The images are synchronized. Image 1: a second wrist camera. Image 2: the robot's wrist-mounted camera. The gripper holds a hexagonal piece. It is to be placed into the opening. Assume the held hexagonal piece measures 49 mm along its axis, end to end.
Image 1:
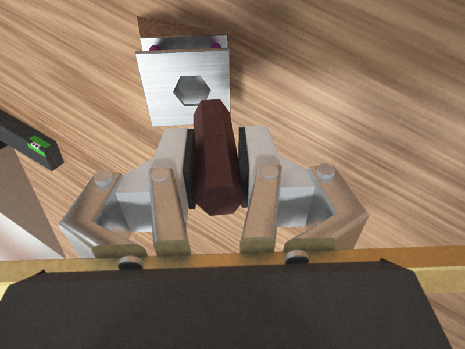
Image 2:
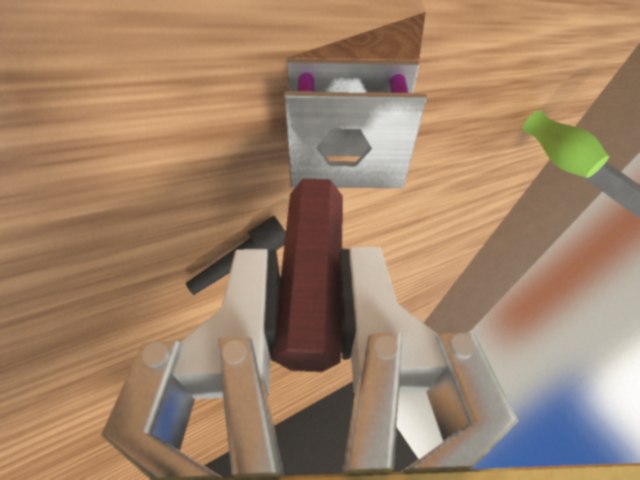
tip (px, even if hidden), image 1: (211, 113)
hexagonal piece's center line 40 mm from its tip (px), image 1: (218, 181)
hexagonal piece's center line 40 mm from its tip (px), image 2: (308, 325)
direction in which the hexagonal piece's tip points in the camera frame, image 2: [0.04, -0.81, 0.58]
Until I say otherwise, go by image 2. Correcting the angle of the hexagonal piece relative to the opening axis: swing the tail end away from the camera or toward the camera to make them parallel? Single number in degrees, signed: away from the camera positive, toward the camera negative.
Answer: 0
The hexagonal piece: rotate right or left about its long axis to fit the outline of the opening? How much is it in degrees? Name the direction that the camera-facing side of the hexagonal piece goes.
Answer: 0°
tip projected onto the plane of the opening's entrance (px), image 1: (210, 90)
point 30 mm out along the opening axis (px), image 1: (190, 130)
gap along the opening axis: 0.0189 m
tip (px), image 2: (316, 193)
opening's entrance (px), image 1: (192, 91)
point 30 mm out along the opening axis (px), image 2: (347, 225)
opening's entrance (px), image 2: (344, 148)
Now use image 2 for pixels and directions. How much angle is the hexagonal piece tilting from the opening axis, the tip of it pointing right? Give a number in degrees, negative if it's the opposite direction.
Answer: 2
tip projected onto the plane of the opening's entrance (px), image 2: (317, 148)
